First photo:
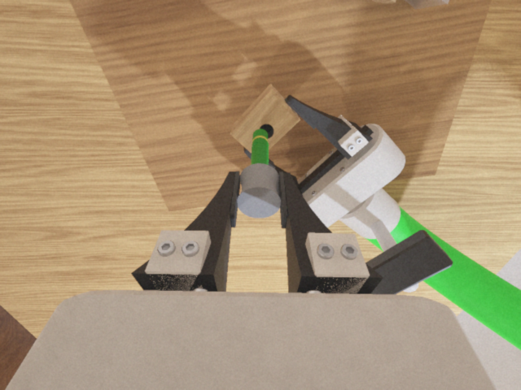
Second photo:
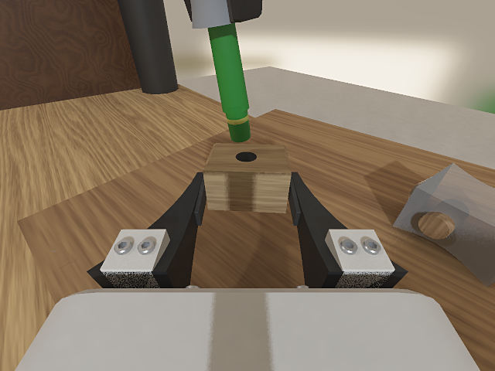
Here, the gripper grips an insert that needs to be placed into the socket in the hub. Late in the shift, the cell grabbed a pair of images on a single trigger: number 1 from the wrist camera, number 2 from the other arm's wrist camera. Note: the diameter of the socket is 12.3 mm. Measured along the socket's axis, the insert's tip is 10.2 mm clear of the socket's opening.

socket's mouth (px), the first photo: [266, 131]
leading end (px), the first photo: [260, 135]
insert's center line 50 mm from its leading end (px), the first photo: [259, 176]
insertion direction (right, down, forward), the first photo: [0.00, -0.55, 0.84]
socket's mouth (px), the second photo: [246, 156]
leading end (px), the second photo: [240, 137]
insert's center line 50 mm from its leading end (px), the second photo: [222, 30]
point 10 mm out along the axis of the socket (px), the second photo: [246, 140]
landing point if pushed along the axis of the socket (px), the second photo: [241, 153]
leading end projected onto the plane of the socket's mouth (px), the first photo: [260, 131]
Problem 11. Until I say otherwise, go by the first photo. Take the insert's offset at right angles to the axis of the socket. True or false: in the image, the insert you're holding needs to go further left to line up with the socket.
False
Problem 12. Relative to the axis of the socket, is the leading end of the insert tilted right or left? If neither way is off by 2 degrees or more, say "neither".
neither
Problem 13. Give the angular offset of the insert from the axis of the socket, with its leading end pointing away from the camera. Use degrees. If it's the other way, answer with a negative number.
-10.1
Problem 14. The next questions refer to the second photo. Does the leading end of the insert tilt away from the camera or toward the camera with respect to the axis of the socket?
away
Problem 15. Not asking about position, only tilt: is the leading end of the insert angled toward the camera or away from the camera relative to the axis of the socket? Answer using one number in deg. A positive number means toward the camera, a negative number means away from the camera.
-6.0
